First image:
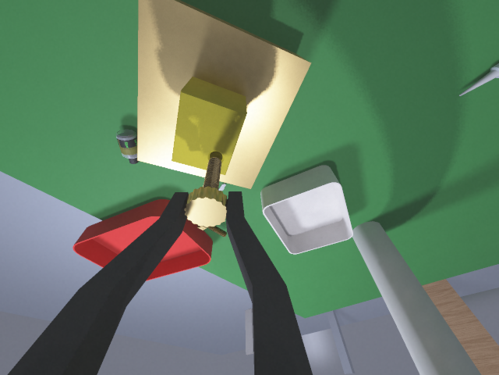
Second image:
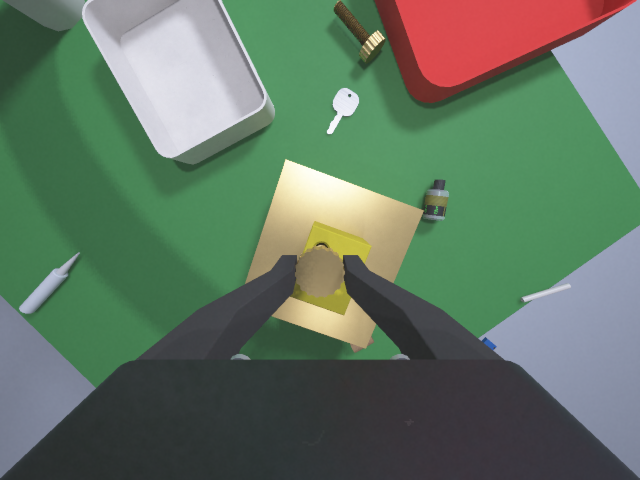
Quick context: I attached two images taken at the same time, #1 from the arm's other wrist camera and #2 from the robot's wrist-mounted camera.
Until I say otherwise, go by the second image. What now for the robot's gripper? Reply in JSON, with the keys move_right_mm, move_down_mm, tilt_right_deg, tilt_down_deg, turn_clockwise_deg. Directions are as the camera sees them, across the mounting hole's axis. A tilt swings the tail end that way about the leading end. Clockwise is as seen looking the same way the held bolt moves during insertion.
{"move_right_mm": 0.0, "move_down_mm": 0.0, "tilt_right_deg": 0, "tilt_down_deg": 0, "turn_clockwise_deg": 0}
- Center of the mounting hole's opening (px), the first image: (215,157)
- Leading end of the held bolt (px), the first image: (215,162)
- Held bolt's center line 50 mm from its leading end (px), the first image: (208,200)
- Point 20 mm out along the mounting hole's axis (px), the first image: (213,170)
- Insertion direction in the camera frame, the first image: [-0.04, -0.65, 0.76]
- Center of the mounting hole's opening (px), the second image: (321,250)
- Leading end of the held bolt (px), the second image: (321,252)
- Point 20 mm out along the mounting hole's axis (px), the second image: (320,255)
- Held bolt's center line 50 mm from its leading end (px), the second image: (320,268)
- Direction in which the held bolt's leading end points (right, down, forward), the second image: [0.02, -0.15, 0.99]
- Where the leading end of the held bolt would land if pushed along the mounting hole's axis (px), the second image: (321,250)
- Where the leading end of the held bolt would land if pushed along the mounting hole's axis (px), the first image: (215,157)
